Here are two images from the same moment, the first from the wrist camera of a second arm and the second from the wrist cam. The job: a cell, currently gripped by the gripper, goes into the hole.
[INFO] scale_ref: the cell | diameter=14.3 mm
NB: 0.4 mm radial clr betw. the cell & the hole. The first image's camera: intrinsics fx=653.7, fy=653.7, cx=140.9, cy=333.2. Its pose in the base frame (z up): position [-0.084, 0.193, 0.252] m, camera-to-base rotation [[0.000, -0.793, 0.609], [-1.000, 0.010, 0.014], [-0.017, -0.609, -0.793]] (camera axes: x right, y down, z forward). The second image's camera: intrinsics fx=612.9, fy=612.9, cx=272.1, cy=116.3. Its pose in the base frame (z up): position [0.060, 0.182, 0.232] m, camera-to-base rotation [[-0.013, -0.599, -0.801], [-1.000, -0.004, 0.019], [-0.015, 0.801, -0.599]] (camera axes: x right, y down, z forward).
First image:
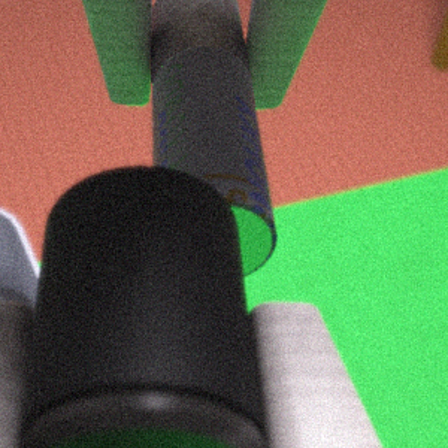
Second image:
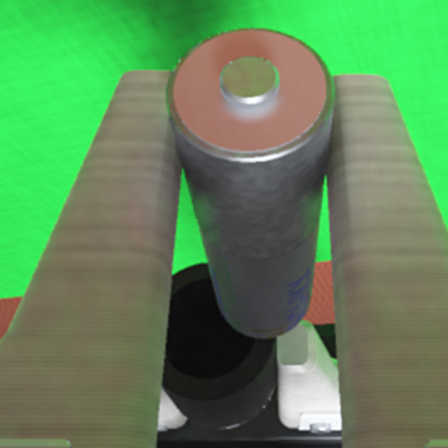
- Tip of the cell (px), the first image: (215, 247)
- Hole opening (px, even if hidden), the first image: (141, 239)
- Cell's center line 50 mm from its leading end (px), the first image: (194, 18)
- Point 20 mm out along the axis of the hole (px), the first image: (141, 123)
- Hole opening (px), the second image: (207, 326)
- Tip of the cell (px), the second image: (264, 290)
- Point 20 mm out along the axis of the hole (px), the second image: (191, 278)
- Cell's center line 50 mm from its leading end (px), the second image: (249, 86)
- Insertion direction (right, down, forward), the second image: [0.01, 0.58, 0.82]
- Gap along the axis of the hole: 0.003 m
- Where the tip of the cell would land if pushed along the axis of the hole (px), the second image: (264, 297)
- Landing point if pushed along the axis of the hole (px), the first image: (217, 266)
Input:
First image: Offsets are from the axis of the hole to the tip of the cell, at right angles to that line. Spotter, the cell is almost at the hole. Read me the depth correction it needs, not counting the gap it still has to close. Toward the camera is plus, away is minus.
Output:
+5 mm
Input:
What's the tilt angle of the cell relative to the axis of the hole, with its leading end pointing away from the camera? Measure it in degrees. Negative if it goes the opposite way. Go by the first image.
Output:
0
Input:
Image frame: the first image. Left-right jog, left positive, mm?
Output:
8 mm
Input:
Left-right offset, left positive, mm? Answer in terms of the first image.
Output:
-8 mm
